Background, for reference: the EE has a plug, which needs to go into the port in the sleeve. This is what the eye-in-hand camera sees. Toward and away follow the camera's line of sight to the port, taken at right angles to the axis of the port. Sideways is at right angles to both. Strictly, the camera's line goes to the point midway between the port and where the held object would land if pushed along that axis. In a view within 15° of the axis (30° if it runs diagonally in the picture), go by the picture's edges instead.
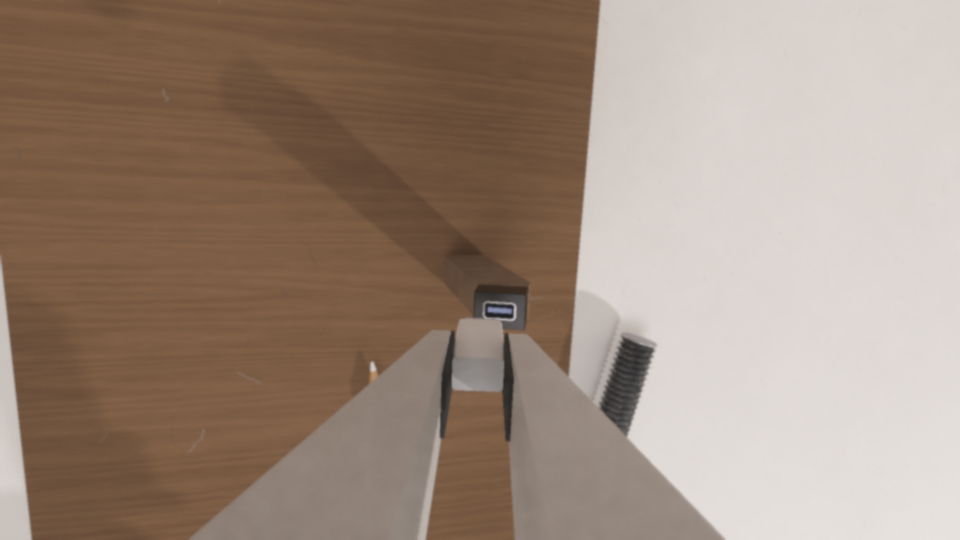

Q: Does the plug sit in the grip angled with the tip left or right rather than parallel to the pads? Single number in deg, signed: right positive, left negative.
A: 0

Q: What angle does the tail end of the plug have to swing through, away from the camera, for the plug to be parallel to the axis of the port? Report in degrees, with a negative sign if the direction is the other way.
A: 3

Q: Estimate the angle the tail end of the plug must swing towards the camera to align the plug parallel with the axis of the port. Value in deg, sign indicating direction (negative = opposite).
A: -3

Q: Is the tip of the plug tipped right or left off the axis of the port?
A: Left

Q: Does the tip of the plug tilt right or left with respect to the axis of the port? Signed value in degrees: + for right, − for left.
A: -7

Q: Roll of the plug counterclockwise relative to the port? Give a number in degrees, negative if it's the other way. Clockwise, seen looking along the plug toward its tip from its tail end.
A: -1

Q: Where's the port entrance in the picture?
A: (499, 311)

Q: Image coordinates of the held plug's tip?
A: (480, 326)

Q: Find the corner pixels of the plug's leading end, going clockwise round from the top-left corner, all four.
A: (463, 317), (497, 318), (496, 335), (463, 333)

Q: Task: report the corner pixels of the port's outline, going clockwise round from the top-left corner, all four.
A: (484, 302), (514, 304), (514, 319), (484, 317)

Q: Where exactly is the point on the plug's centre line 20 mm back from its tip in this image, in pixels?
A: (479, 346)

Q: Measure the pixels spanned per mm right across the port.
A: 2.9

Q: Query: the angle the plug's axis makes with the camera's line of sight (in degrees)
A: 16

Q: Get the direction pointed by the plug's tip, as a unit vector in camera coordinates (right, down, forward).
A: [0.01, -0.17, 0.98]

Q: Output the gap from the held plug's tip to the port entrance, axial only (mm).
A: 21

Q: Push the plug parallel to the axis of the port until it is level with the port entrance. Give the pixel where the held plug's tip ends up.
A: (488, 309)
